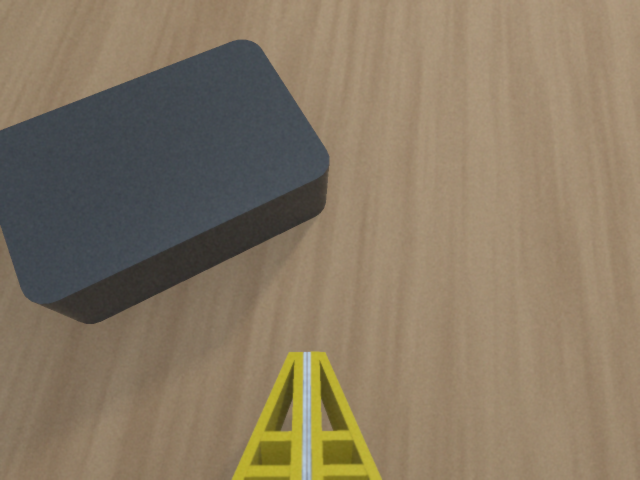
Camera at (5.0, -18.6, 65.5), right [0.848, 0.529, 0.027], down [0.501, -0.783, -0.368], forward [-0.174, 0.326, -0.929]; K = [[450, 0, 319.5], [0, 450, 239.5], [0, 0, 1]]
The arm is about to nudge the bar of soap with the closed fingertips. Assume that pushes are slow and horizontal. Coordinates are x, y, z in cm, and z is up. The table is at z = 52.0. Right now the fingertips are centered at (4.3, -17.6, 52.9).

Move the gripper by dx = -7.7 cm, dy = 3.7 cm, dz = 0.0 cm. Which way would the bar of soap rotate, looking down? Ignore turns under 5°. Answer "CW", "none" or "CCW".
CCW

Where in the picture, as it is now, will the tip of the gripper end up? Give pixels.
(170, 138)

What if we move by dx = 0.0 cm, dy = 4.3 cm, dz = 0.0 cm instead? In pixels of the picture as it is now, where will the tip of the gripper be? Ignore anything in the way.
(384, 242)

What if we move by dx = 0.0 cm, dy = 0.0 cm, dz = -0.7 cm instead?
(306, 371)
